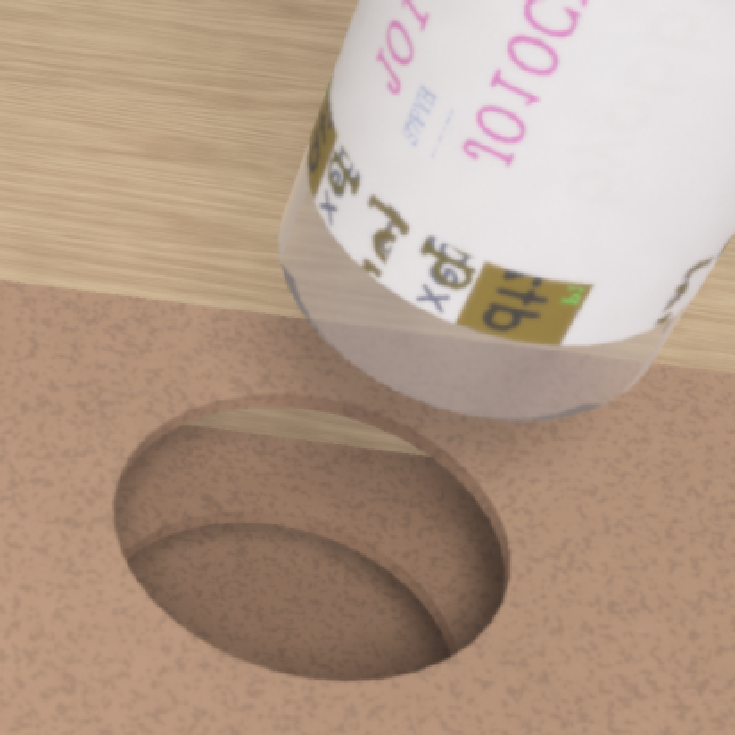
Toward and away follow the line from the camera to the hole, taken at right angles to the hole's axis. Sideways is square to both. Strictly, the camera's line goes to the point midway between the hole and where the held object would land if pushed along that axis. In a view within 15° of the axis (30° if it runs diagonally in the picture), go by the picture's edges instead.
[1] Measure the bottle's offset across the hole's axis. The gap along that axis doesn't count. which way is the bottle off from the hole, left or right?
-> right
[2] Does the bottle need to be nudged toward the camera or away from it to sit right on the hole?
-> Toward it
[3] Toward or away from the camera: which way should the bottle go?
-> Toward the camera
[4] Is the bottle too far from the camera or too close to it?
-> Too far from the camera, by 7.0 mm.
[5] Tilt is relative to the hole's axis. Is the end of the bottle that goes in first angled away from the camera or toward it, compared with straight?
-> away
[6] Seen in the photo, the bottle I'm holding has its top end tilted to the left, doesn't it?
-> No
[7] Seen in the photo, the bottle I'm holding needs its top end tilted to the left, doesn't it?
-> Yes
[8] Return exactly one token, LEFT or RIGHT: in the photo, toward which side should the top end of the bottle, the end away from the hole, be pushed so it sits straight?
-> LEFT
